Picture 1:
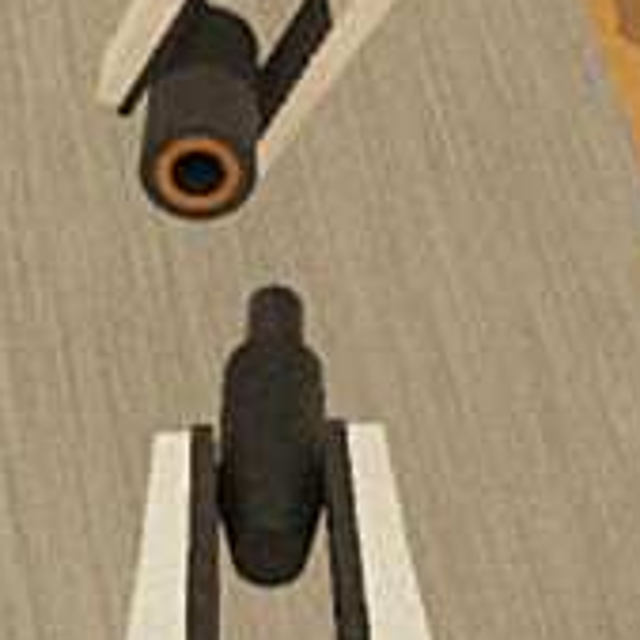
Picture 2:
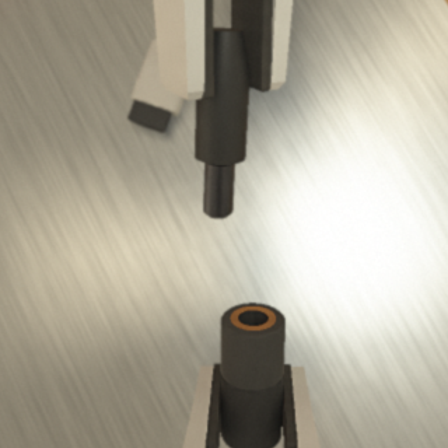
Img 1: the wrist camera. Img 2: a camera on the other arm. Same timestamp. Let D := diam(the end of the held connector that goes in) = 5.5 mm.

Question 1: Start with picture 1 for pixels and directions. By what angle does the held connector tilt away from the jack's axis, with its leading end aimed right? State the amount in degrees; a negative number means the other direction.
1

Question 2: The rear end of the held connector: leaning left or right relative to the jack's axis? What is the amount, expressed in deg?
1° left

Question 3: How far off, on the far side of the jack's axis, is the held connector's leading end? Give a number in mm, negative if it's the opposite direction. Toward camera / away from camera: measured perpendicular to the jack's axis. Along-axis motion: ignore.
-1.4

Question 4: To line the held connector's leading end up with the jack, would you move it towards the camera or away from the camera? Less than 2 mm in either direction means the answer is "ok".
ok

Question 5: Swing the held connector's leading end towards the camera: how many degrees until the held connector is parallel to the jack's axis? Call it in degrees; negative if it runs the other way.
3

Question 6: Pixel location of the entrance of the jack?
(198, 173)

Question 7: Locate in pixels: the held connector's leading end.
(275, 304)

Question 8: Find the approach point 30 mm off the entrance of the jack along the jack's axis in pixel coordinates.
(185, 355)

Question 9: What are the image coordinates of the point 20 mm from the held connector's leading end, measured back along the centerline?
(272, 445)

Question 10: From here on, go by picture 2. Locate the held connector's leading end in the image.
(217, 214)

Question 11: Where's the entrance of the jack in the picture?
(253, 318)

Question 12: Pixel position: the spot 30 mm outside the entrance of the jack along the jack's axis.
(255, 175)

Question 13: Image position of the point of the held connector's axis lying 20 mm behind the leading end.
(222, 106)

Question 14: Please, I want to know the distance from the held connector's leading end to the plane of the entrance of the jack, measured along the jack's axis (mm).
24.0

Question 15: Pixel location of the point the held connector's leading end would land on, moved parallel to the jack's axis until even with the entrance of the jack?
(218, 331)

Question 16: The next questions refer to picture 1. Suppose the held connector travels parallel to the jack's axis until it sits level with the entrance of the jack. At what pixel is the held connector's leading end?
(274, 164)
